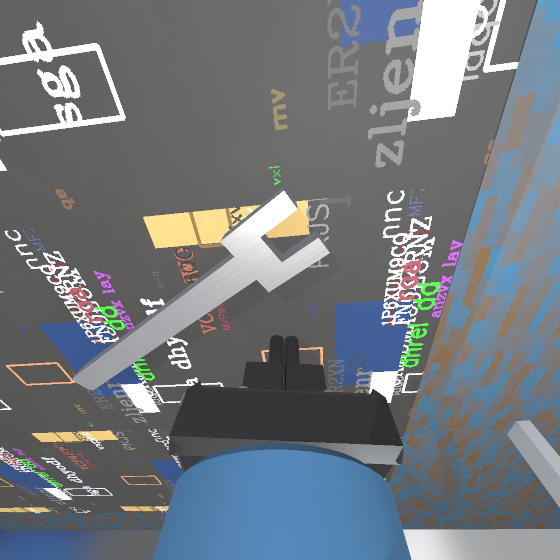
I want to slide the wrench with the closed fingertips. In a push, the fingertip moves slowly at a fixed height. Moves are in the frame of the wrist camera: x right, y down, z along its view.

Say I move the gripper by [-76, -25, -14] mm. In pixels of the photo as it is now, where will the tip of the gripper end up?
[147, 302]

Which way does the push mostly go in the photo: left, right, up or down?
left

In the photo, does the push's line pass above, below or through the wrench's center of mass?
Through it

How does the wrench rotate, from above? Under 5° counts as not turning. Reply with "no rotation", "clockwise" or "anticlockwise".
no rotation

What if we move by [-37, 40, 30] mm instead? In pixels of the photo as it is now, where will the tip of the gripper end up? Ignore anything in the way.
[232, 386]

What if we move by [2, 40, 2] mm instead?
[287, 404]

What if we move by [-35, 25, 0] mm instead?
[226, 383]
